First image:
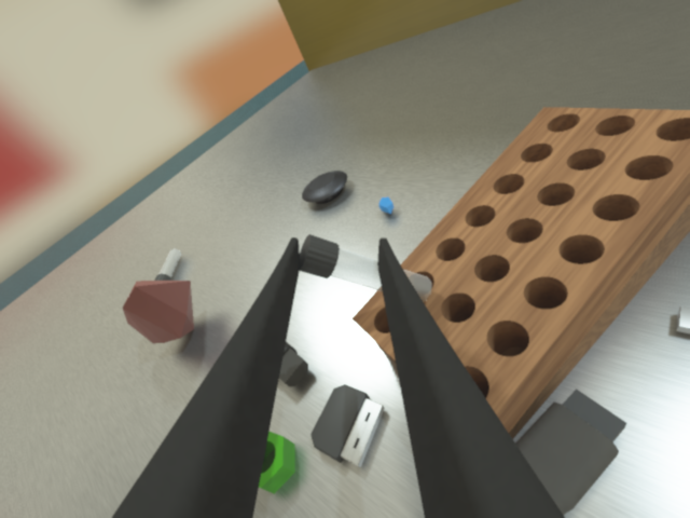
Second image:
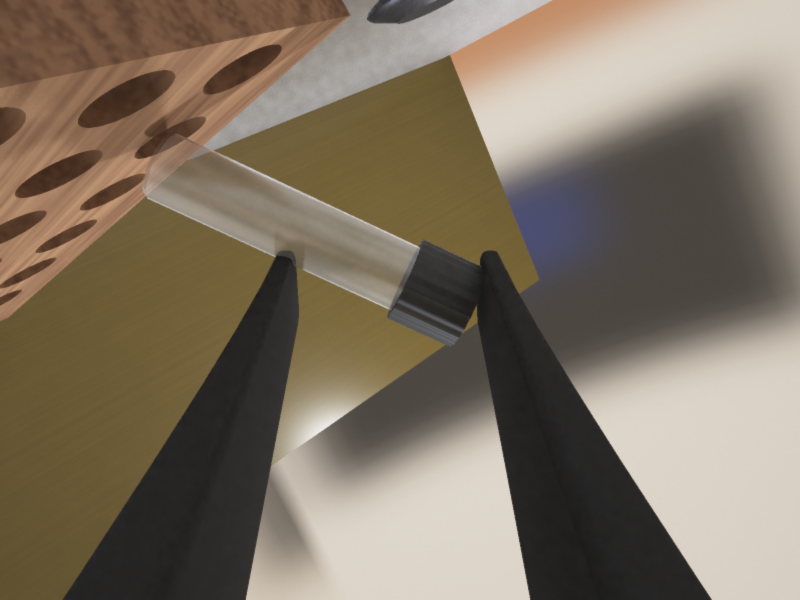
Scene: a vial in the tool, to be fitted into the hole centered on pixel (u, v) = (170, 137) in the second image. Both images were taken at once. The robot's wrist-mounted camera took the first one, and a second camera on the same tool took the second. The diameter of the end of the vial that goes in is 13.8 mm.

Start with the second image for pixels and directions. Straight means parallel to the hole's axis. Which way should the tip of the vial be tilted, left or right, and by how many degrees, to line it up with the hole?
Right, 33.4 degrees

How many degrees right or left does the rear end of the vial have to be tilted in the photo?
33.4° left.

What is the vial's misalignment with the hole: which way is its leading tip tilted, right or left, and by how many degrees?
Left, 33.4 degrees

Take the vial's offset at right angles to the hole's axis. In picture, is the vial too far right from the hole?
No

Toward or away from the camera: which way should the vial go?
Away from the camera
